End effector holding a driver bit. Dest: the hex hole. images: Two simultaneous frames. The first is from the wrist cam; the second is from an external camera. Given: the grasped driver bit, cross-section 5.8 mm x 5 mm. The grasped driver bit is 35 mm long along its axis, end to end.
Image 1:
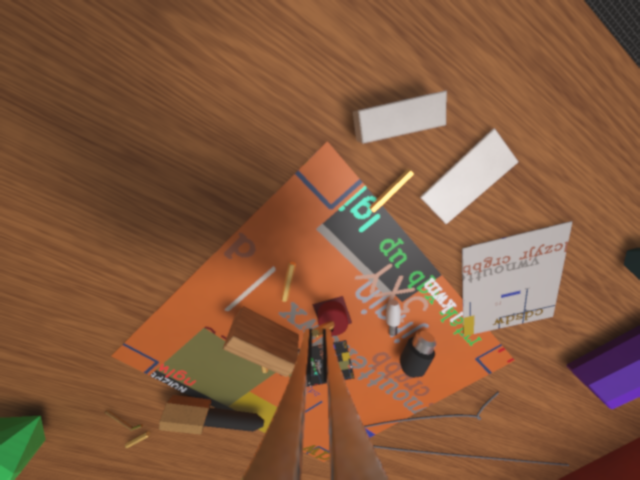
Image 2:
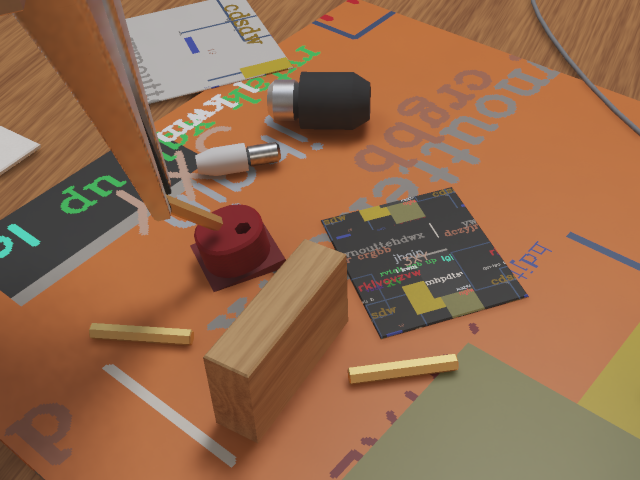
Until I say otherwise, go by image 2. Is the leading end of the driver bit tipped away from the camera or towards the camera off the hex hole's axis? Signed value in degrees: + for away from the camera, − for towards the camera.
17
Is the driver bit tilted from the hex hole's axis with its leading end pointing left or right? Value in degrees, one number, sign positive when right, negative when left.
29
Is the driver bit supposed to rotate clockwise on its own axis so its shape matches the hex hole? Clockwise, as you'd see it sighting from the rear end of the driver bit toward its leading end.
No
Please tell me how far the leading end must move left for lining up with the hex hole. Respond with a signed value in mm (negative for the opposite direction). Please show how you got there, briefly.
Leading end at [217, 223], hex hole at [242, 228]
Gap along the axis ≈ 4.3 mm
Pushed straight in, it lands at [220, 232]
Its miss has a component of 22.1 px left
Scale that way ≈ 2.8 px/mm
Offset = 22.1 / 2.8 = 7.9 mm
Answer: -7.9
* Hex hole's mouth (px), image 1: [330, 329]
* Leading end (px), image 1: [331, 324]
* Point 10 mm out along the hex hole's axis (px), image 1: [330, 338]
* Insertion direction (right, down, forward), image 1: [0.00, -0.30, 0.95]
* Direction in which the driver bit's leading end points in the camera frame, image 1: [0.34, 0.15, 0.93]
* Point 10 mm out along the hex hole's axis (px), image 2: [235, 208]
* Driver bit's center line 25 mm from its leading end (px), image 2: [171, 205]
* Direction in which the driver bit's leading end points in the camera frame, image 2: [0.53, 0.23, 0.82]
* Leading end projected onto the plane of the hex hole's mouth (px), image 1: [331, 321]
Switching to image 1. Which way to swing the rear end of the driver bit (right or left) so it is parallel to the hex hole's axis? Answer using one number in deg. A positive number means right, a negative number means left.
18
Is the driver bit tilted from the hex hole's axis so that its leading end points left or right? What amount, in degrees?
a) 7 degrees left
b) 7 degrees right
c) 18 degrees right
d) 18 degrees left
c
